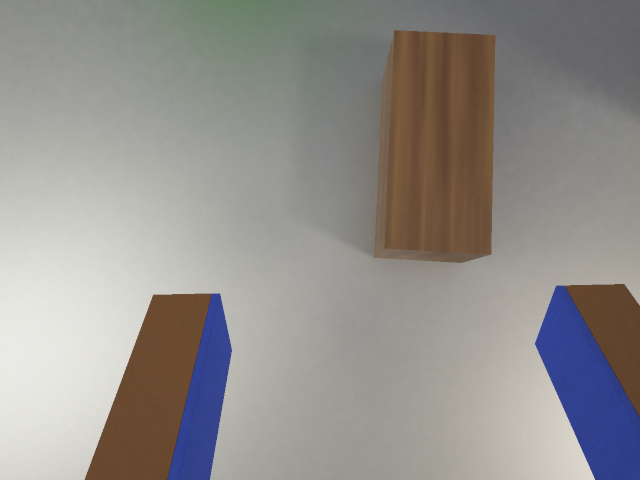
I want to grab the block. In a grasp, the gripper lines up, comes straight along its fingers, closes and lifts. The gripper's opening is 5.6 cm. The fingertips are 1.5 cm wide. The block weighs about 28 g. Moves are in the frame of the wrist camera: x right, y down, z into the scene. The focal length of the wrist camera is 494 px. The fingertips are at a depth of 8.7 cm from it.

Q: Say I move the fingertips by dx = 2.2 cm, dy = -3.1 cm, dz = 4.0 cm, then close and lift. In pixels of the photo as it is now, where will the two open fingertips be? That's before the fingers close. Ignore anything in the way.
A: [339, 176] and [557, 170]

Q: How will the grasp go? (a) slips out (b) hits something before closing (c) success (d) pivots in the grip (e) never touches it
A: c

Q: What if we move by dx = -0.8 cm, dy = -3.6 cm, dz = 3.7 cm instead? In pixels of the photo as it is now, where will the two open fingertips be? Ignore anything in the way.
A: [222, 156] and [444, 150]

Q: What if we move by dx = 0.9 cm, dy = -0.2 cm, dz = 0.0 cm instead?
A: [275, 311] and [592, 304]

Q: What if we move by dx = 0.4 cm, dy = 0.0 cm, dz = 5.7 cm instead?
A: [276, 289] and [468, 285]

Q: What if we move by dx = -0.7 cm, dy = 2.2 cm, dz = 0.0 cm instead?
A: [188, 444] and [504, 438]

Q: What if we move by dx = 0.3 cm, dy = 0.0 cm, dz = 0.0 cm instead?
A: [246, 322] and [563, 315]

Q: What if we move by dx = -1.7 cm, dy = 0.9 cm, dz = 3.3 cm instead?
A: [182, 336] and [412, 331]

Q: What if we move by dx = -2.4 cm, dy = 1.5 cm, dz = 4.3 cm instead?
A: [166, 352] and [378, 347]
